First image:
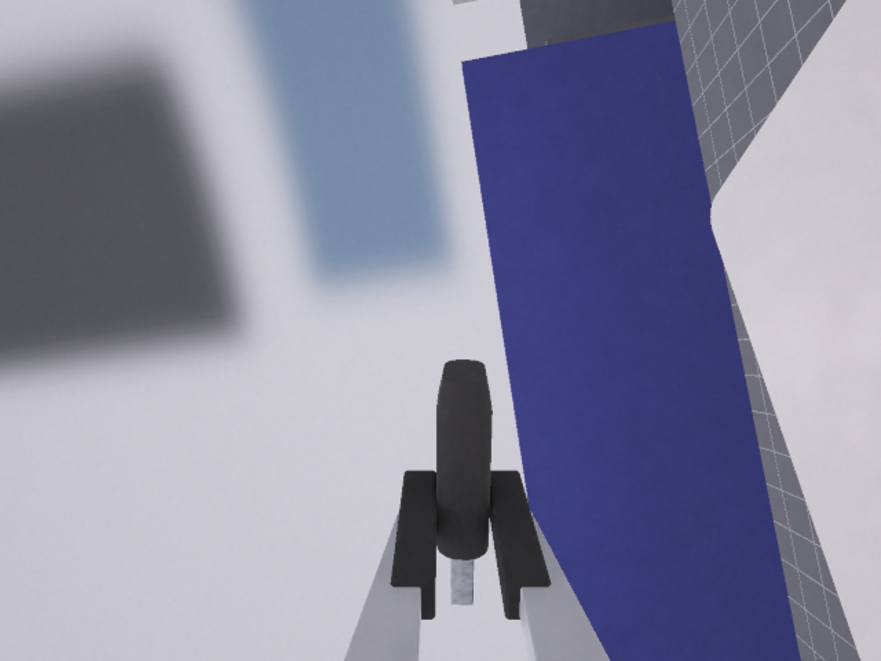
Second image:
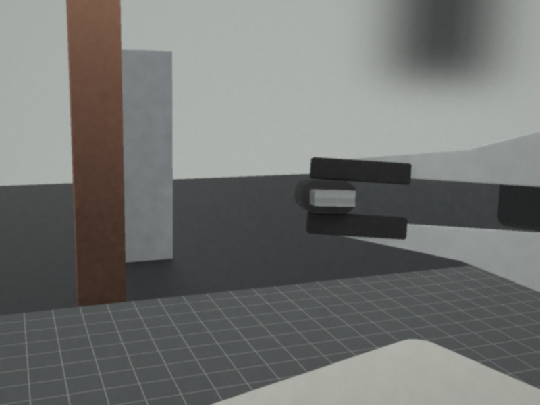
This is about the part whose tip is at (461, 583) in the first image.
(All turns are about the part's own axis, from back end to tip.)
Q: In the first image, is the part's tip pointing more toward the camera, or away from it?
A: Away
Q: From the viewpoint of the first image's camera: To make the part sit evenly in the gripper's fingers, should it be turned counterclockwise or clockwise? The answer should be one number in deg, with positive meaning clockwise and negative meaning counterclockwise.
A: -3
